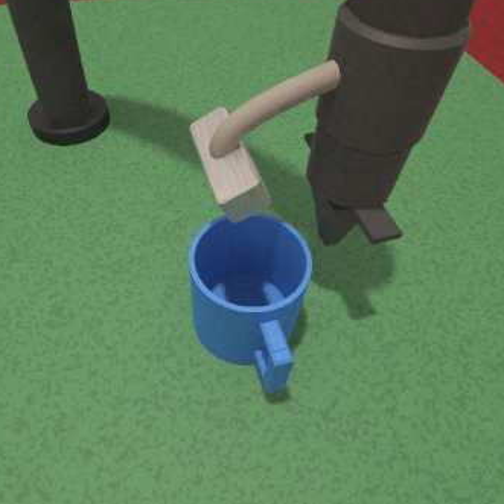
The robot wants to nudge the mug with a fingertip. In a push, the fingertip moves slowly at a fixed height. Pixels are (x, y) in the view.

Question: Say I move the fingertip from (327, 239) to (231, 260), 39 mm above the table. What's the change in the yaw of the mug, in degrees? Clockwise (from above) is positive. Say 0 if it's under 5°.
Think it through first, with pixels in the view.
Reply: In the view, it goes mostly left.
The center of mass is at (248, 300).
The push's line passes above the center of mass.
Pushing left, above the center of mass, turns it counterclockwise.
Answer: -43
